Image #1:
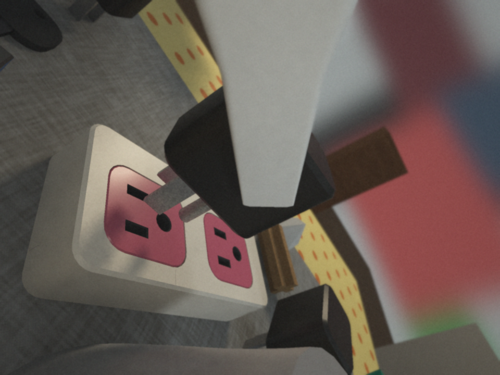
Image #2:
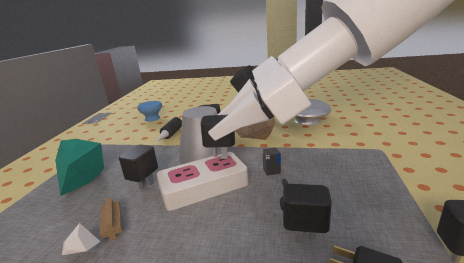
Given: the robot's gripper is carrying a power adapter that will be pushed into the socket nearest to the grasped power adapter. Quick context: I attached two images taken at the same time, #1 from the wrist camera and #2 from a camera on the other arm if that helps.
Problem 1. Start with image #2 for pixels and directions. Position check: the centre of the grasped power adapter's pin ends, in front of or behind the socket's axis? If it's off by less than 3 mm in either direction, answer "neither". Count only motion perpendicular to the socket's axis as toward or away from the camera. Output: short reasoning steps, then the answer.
Image #2: leading end at [220, 156], socket at [220, 162]
Image #1: leading end at [169, 204], socket at [150, 216]
Let g be the gap along the axis, d the offset away from image #2's camera, and s the offset to the right in image #2
s ≈ 0.5 mm
In image #2 it looks 7.7 mm out along the axis: 0.87 g + 0.5 d = 7.7
In image #1 it looks 6.7 mm out along the axis: 0.78 g - 0.54 d - 0.32 s = 6.7
Solving: g = 8.8 mm, d = 0.0 mm
Answer: neither

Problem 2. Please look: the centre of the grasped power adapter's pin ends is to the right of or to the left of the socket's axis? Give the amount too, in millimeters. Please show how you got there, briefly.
Leading end at [220, 156], socket at [220, 162]
Gap along the axis ≈ 8.8 mm
Pushed straight in, it lands at [221, 162]
Its miss has a component of 0.4 px to the right
Scale that way ≈ 0.87 px/mm
Offset = 0.4 / 0.87 = 0.5 mm
Answer: 0.5 mm right

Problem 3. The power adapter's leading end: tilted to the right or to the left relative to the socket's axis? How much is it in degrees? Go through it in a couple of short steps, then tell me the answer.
Leading end at [220, 156]
30 mm back along its center line: [218, 131]
If it were straight, that would be at [217, 132]
The difference has a component of 1.0 px to the right
At about 0.91 px/mm, that's 1.0 / 0.91 = 1.1 mm
Its back end leans asin(1.1 / 30) = 2° that way, so its leading end points to the left
Answer: 2° left

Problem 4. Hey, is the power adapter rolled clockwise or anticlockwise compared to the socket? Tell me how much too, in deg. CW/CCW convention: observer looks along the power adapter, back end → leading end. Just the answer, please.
24° clockwise
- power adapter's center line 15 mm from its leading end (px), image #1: [207, 181]
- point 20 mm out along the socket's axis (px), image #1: [199, 189]
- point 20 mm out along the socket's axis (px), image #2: [218, 147]
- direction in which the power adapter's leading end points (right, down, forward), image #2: [0.05, 0.92, 0.39]
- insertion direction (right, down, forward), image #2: [0.08, 0.91, 0.40]
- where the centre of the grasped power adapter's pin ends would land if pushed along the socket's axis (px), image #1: [149, 215]

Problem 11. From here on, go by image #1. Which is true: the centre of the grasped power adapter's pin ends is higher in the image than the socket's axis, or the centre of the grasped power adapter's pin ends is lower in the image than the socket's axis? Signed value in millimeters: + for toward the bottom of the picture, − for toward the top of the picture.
-0.3
